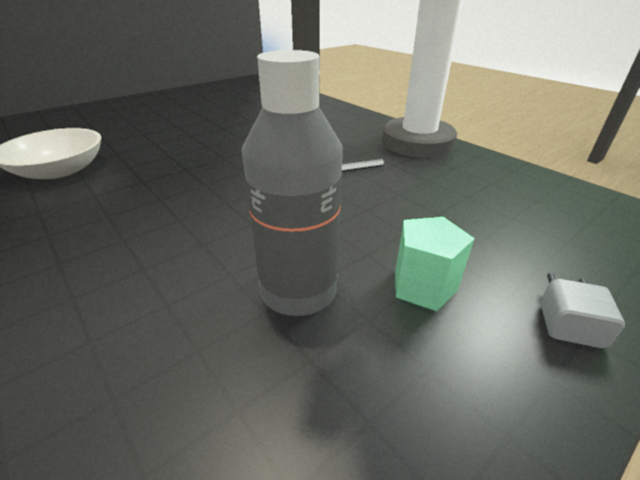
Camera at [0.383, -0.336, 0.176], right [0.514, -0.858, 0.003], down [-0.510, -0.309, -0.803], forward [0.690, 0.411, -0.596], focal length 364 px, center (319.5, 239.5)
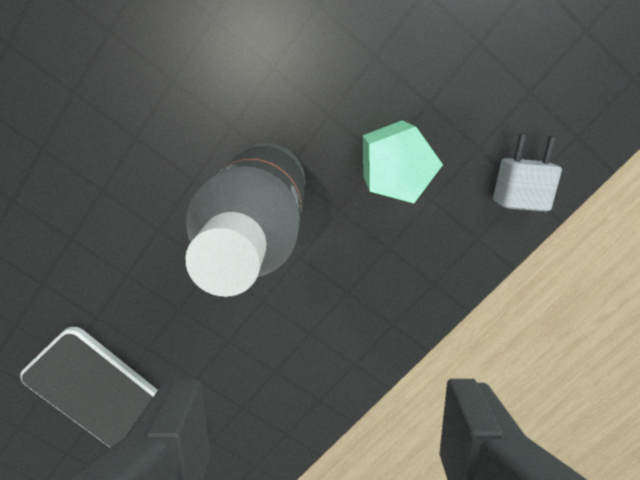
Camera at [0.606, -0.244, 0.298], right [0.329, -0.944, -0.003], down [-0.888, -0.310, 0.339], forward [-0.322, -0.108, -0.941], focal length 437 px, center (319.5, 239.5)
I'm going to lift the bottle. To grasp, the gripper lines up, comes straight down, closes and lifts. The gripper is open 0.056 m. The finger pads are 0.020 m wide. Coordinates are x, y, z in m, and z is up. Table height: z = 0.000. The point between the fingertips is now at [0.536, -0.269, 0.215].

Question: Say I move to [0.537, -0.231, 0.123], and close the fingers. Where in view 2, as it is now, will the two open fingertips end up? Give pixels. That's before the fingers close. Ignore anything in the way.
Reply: [173, 235] and [305, 234]

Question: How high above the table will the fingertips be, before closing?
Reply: 0.123 m

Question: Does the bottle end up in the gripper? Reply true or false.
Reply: true

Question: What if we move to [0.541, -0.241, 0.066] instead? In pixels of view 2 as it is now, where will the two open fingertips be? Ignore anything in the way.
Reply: [226, 200] and [329, 199]

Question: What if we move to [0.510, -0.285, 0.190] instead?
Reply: [255, 436] and [434, 436]
